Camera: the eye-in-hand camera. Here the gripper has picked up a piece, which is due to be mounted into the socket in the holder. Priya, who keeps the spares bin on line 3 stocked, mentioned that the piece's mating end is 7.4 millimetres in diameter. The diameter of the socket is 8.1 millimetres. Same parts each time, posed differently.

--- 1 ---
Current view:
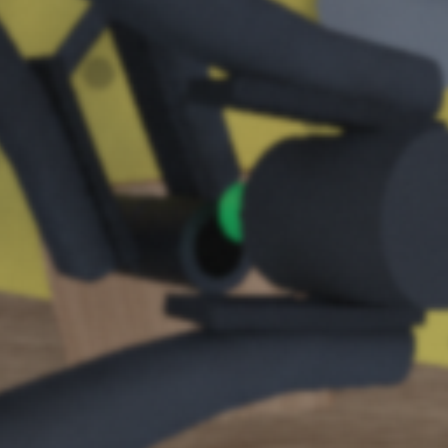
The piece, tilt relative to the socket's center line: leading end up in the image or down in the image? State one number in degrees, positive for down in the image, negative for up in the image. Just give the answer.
+1

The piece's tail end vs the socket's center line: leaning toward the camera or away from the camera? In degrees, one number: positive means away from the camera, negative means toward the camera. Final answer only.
0

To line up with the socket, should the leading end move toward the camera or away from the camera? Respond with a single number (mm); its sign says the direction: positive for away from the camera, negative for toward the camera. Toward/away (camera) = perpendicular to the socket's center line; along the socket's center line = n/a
-1

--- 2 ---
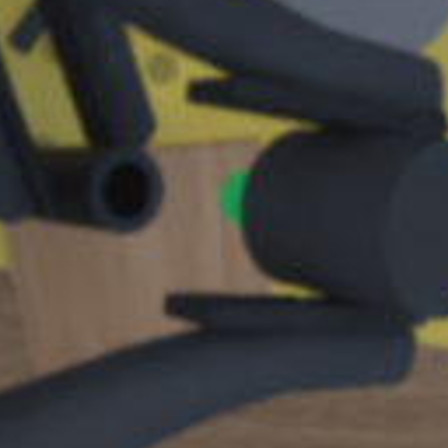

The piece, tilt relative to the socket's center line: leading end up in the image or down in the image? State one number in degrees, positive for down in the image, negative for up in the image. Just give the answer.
-2

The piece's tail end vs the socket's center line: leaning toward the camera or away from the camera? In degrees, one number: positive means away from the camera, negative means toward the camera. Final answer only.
0

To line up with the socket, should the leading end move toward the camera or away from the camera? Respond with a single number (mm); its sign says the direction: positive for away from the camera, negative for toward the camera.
-5

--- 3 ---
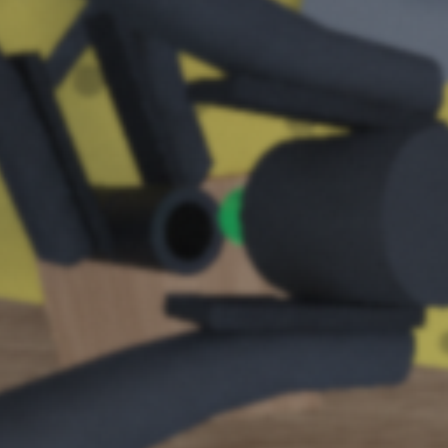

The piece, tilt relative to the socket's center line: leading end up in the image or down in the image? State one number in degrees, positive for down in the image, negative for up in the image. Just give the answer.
+2

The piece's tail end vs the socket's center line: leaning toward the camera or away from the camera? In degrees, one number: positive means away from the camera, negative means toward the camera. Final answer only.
0

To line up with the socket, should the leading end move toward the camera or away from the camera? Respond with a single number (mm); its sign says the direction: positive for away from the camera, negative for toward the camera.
-1
